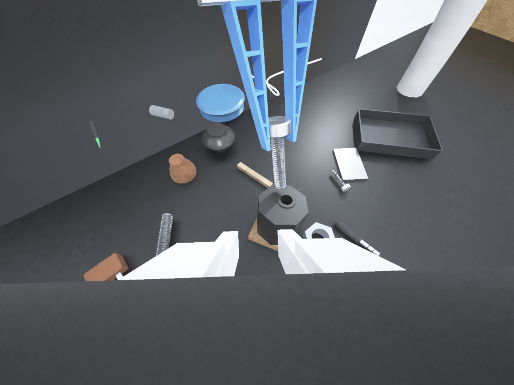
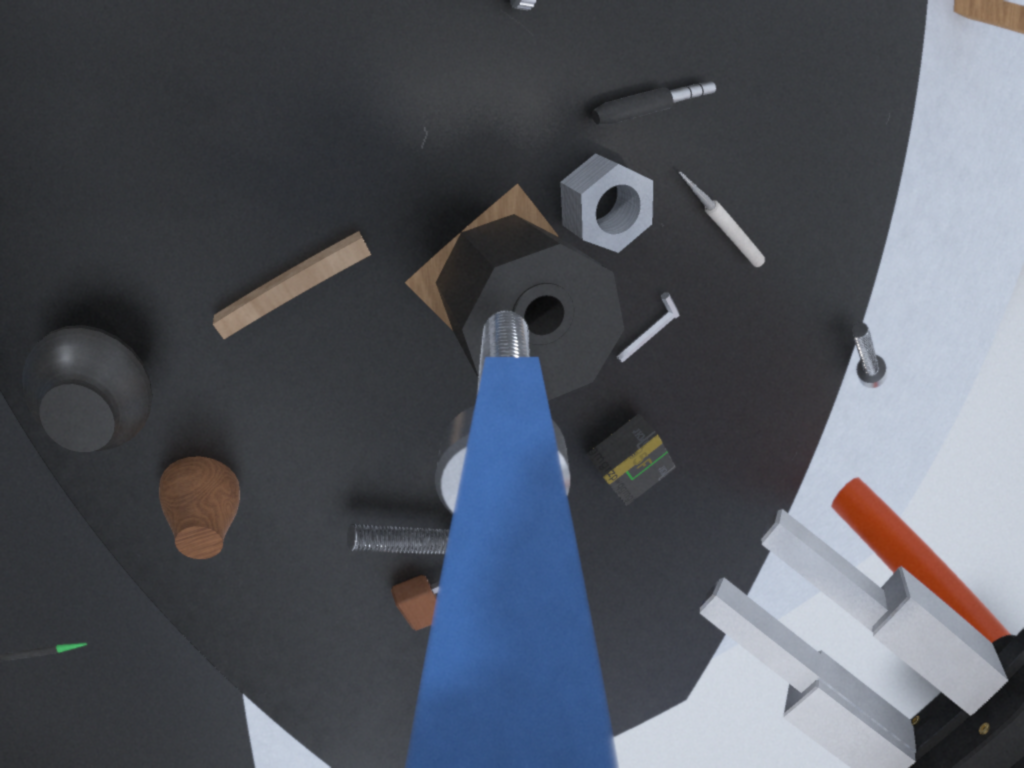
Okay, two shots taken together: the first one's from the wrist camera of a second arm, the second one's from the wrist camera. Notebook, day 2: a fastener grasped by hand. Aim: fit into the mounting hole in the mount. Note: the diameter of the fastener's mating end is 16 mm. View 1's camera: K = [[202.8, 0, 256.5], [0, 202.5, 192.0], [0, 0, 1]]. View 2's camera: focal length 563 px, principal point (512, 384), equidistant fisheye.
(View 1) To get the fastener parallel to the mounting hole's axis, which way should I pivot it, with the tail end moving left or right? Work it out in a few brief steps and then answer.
Tip at (280, 185)
50 mm back along its center line: (278, 150)
If it were straight, that would be at (286, 156)
The difference has a component of 9.4 px left
At about 0.88 px/mm, that's 9.4 / 0.88 = 10.7 mm
Its tail end leans asin(10.7 / 50) = 12° that way, so its tip points right
Answer: right
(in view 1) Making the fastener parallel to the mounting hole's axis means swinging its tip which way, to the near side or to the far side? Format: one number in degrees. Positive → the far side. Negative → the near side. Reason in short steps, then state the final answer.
Tip at (280, 185)
50 mm back along its center line: (278, 150)
If it were straight, that would be at (286, 156)
The difference has a component of 5.7 px to the far side
At about 0.58 px/mm, that's 5.7 / 0.58 = 9.8 mm
Its tail end leans asin(9.8 / 50) = 11° that way, so its tip points to the near side
Answer: +11
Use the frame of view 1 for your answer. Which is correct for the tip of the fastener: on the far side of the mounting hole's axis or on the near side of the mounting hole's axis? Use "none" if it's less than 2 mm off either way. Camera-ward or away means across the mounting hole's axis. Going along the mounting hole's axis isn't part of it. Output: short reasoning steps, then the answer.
View 1: tip at (280, 185), mounting hole at (286, 199)
View 2: tip at (505, 330), mounting hole at (544, 315)
Let g be the gap along the axis, d the offset away from view 1's camera, and s the offset to the right in view 1
s ≈ -12.5 mm
In view 1 it looks 15.9 mm out along the axis: 0.61 g + 0.79 d + 0.03 s = 15.9
In view 2 it looks -5.6 mm out along the axis: 0.49 g - 0.87 d - 0.06 s = -5.6
Solving: g = 10.0 mm, d = 12.9 mm
Answer: far side
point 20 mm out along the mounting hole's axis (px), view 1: (289, 190)
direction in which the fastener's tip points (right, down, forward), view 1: [0.11, 0.79, 0.60]
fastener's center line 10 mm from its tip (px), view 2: (505, 342)
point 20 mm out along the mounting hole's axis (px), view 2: (564, 336)
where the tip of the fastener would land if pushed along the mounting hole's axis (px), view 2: (498, 320)
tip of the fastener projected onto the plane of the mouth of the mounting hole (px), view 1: (279, 190)
